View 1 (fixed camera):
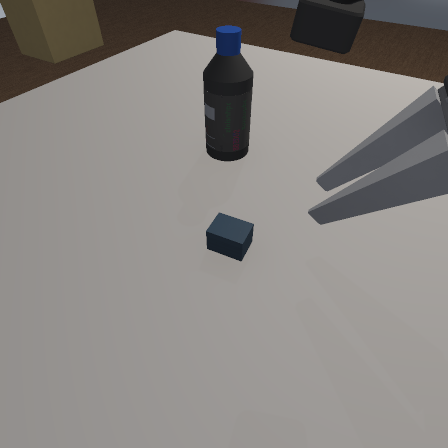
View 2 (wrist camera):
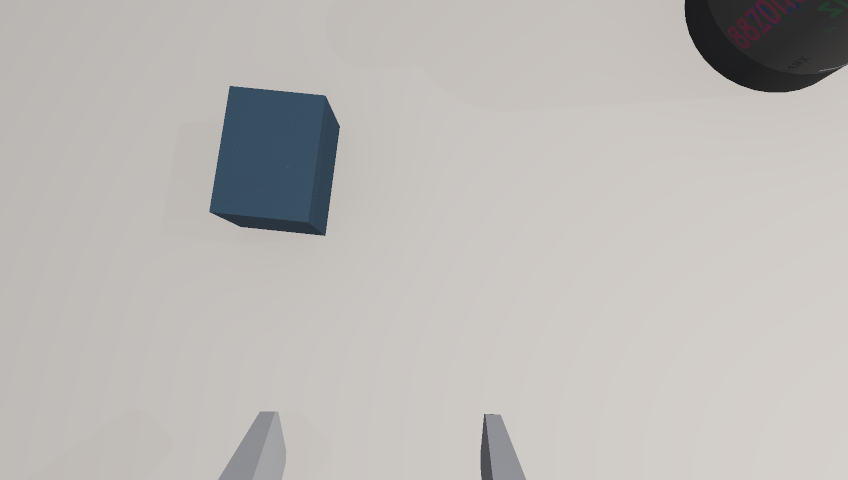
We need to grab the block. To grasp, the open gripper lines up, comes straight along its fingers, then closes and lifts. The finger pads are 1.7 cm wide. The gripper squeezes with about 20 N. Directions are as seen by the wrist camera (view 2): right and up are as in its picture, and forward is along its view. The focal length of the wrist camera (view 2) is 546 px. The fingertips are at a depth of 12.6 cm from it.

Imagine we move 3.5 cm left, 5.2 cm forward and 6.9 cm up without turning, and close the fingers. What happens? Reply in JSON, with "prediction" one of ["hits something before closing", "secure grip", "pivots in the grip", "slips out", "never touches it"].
{"prediction": "secure grip"}

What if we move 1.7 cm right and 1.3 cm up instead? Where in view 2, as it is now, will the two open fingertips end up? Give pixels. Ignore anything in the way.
(354, 375) and (554, 378)
